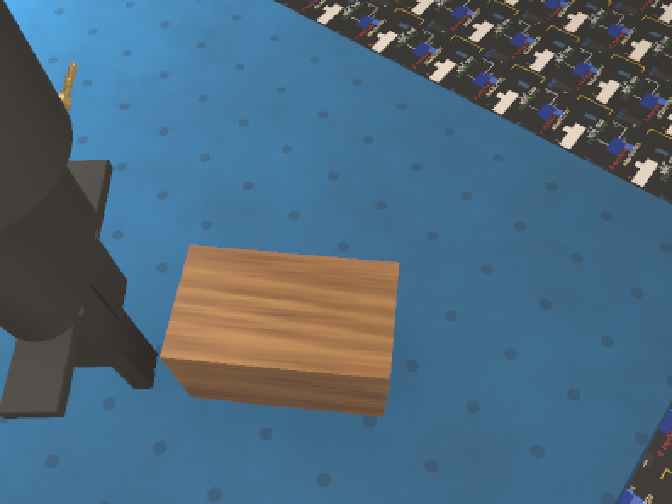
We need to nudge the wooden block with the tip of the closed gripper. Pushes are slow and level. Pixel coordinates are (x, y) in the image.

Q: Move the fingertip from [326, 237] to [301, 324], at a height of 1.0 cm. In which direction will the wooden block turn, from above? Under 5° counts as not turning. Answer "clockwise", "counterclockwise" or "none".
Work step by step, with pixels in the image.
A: In the image, it goes mostly down.
The center of mass is at [289, 333]. Projected to the push's height, it's at [293, 347].
The push's line passes through the center of mass.
Pushing down, through the center of mass, slides it with almost no turn.
Answer: none
